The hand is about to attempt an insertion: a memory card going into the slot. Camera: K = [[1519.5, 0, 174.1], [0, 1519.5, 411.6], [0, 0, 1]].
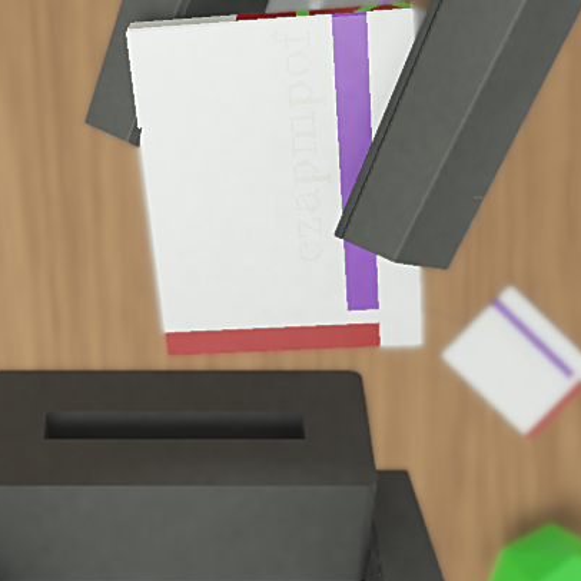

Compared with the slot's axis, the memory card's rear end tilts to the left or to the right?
Left
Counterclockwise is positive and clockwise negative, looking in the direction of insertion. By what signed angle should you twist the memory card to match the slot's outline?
+5°
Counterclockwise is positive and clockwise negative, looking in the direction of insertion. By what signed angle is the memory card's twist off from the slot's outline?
-5°
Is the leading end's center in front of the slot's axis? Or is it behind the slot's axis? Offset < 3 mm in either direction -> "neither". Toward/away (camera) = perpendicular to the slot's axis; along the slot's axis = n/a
neither
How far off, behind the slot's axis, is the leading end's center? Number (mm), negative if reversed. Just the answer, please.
-1
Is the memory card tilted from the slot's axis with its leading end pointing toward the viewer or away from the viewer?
Toward
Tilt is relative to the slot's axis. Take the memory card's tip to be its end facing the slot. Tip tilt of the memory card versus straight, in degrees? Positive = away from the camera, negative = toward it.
-9°
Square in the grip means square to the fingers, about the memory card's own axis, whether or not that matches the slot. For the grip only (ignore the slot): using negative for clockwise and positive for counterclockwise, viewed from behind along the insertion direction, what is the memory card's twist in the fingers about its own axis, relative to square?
30°
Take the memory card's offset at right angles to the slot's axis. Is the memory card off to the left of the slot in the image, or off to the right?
It's off to the right.
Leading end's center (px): (293, 346)
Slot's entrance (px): (174, 425)
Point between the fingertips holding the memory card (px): (264, 196)
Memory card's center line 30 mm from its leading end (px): (270, 38)
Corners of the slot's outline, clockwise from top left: (46, 411), (302, 411), (305, 439), (43, 439)
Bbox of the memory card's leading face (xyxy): [167, 334, 421, 357]
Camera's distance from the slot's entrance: 15.3 cm
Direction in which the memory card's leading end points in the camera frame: [0.11, 0.84, 0.53]
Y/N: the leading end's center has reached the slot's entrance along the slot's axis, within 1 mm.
No
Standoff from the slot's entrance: 11 mm
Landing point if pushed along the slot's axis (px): (287, 435)
